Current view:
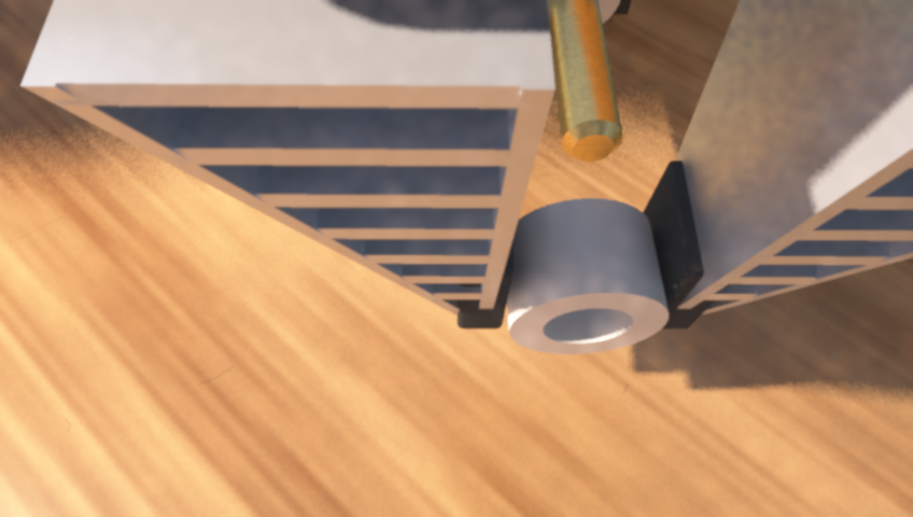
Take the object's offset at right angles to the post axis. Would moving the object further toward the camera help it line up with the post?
No

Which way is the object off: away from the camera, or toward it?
toward

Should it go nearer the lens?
No

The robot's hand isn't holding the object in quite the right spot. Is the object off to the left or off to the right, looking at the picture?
It's off to the left.

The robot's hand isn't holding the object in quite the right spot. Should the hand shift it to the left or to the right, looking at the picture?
It should shift it to the right.

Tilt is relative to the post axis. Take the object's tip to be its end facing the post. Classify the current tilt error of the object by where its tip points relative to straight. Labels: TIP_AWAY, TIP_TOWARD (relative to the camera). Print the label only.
TIP_TOWARD

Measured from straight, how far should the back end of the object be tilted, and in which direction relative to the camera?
3.2°, toward the camera

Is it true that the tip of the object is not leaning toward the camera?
No
